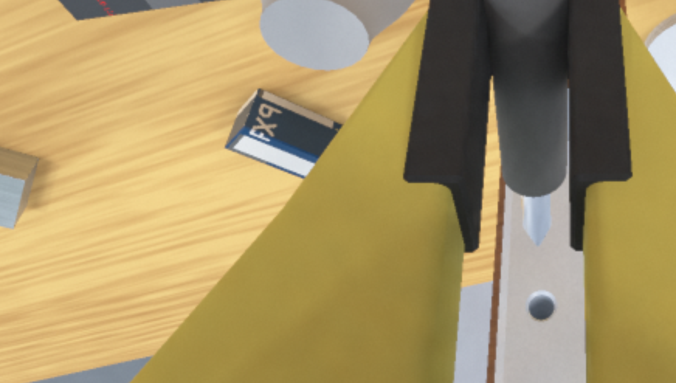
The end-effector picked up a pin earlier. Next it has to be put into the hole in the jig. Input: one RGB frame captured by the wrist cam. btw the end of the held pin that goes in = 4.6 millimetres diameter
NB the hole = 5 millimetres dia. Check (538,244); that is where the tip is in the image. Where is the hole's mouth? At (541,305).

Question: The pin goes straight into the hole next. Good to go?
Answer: Yes. It's lined up and straight, so push it straight in.
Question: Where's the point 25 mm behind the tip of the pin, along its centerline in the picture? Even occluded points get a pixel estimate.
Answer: (534,159)
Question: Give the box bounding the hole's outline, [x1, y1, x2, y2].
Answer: [528, 293, 554, 318]
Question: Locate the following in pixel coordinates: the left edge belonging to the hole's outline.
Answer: (528,306)
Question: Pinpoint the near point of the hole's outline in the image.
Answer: (542,318)
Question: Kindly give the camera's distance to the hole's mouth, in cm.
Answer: 15.1 cm
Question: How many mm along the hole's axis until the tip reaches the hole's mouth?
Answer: 24.5 mm
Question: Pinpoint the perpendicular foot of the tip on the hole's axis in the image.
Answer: (538,243)
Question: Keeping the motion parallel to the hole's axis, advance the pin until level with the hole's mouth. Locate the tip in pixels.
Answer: (541,306)
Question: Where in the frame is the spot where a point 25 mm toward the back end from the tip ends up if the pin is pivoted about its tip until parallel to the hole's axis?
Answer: (533,159)
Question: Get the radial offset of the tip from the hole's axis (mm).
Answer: 0.2
